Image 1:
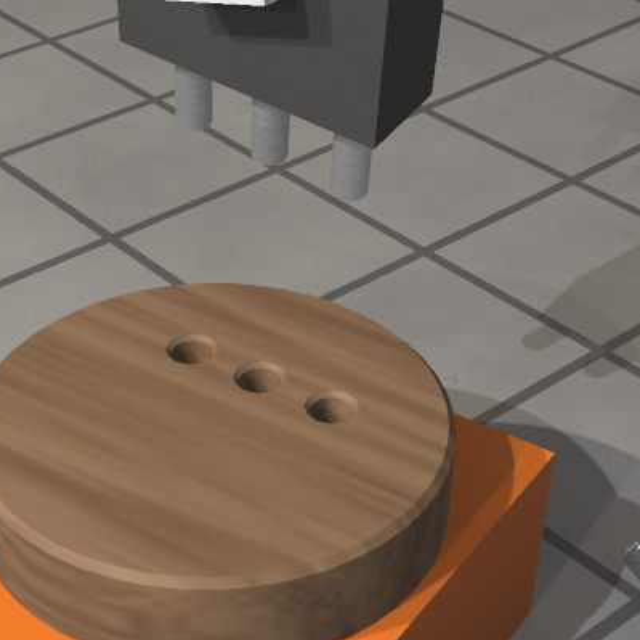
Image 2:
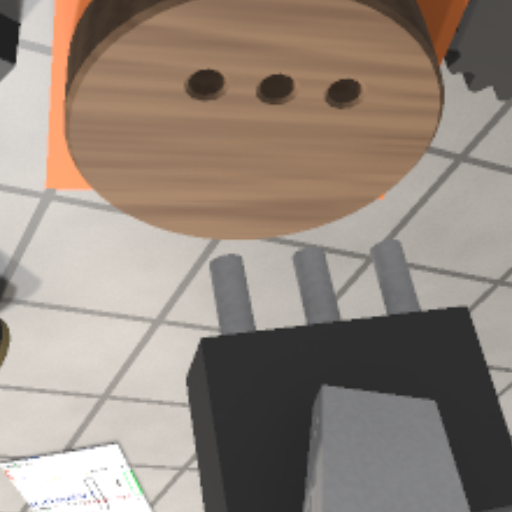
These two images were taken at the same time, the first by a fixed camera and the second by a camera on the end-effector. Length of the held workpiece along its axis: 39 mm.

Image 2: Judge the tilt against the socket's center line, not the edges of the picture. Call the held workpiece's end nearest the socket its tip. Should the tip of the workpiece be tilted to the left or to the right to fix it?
The tip should be tilted to the right.
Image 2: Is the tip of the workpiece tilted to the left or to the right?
The tip is tilted to the left.
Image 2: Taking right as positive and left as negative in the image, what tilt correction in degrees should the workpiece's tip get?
4°
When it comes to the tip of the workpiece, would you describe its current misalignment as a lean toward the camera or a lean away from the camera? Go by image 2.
Toward
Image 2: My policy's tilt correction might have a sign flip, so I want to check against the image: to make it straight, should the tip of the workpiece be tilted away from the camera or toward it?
The tip should be tilted away from the camera.
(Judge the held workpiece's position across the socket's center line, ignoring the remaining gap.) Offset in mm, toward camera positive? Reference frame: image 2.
1.3 mm
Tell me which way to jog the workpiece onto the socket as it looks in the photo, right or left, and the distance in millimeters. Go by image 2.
Left, 0.8 millimeters
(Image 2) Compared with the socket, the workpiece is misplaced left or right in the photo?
Right
